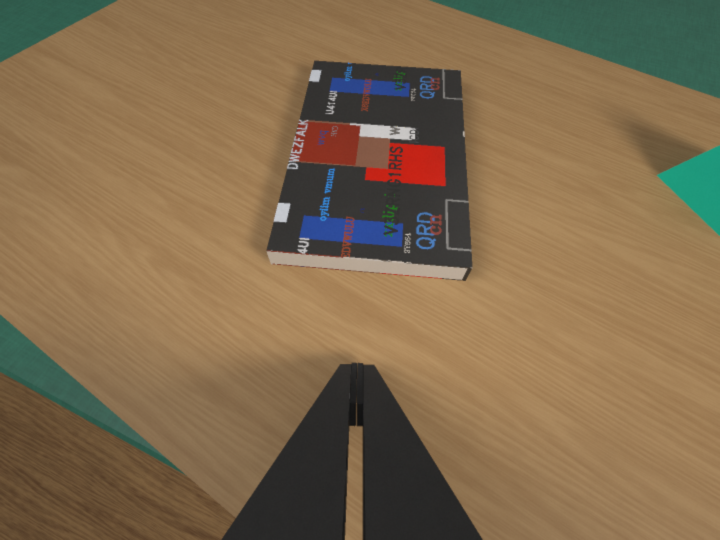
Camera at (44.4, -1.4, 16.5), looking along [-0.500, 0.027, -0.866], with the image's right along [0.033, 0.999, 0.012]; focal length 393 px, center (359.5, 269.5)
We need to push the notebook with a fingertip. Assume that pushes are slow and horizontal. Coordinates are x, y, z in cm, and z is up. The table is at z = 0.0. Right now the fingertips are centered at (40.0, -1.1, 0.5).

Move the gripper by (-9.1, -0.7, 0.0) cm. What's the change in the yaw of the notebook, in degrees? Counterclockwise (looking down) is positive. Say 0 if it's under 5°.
-8

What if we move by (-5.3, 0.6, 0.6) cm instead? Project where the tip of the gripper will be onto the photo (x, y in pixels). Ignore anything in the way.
(366, 254)
